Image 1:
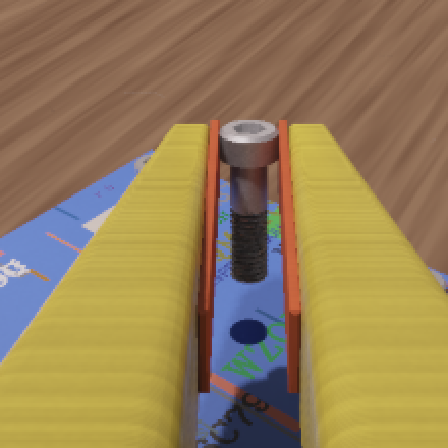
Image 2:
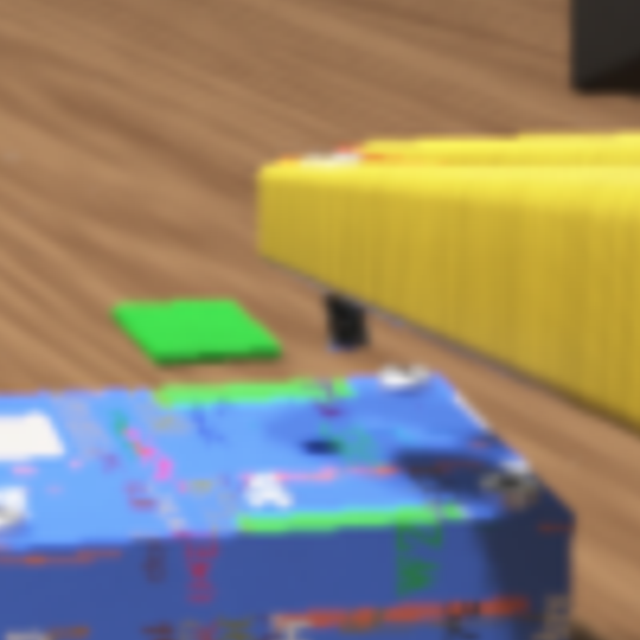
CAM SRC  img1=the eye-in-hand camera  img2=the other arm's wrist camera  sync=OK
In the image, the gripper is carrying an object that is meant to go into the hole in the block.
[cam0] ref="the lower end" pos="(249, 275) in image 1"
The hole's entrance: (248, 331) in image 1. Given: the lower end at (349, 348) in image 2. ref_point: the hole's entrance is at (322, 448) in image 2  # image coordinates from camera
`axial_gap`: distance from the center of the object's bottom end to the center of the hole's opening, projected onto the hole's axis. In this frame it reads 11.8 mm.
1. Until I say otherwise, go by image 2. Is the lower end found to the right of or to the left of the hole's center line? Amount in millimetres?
right, 2.9 mm
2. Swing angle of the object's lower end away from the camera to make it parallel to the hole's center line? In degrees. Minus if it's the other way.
6
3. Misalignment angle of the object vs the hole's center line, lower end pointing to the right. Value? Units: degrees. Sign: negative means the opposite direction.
7
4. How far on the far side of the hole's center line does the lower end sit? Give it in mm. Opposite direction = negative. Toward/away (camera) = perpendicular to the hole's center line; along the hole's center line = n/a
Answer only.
-2.3
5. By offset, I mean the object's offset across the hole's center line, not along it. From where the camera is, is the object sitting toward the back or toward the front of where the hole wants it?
front
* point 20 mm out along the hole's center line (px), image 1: (248, 205)
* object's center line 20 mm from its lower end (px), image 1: (249, 128)
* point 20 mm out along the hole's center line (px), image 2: (323, 267)
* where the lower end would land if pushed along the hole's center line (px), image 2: (348, 454)
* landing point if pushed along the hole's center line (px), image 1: (249, 350)
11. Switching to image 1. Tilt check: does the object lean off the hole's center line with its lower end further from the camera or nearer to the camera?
nearer
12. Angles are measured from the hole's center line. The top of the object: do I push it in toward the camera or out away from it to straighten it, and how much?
In toward the camera, 9 degrees
